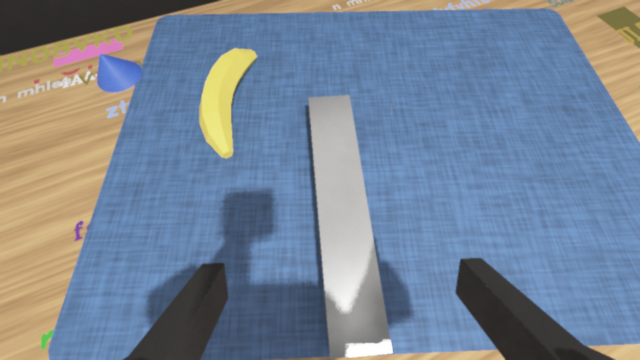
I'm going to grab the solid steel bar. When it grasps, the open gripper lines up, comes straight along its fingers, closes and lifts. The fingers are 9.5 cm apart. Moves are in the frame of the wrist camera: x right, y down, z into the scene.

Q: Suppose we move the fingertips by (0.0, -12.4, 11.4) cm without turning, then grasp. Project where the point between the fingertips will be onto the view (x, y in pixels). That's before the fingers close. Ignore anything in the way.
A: (331, 80)

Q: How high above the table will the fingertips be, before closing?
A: 4.9 cm

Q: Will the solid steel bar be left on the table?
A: Yes

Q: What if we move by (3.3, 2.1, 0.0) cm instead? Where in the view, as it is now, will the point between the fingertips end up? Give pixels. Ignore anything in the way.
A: (422, 329)

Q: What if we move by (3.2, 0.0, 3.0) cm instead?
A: (398, 257)

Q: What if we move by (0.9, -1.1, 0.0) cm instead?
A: (365, 252)

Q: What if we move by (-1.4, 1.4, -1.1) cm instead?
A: (306, 327)

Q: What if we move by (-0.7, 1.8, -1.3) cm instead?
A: (325, 341)

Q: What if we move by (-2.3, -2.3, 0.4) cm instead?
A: (288, 220)

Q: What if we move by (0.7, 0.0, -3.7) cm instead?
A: (381, 330)
